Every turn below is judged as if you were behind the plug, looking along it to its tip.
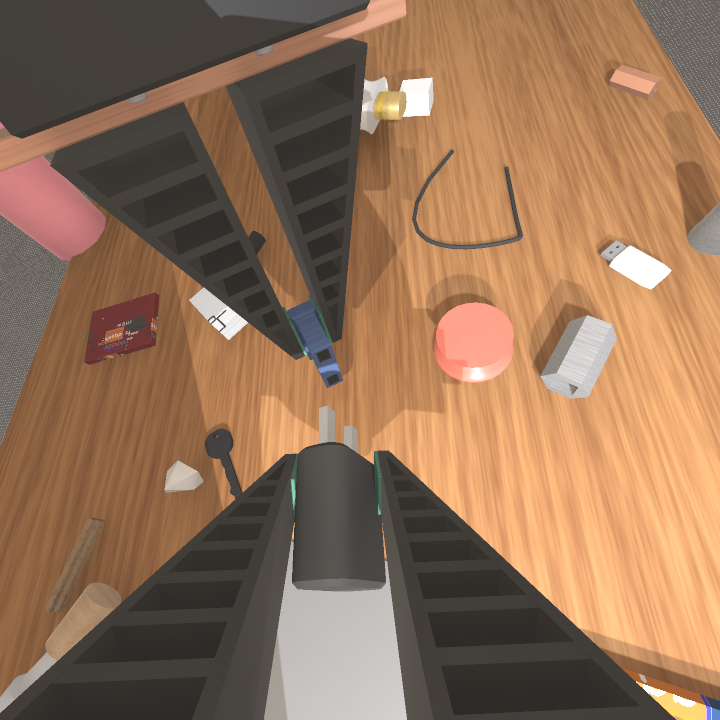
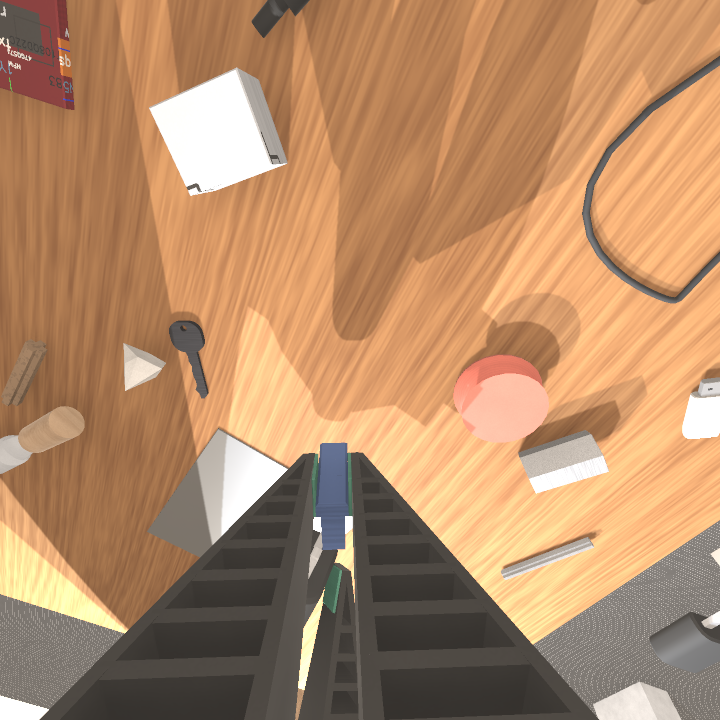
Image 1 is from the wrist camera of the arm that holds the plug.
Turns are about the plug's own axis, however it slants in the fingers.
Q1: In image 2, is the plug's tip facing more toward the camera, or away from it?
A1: Toward
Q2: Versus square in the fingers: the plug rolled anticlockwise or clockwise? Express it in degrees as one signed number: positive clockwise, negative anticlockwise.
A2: -26
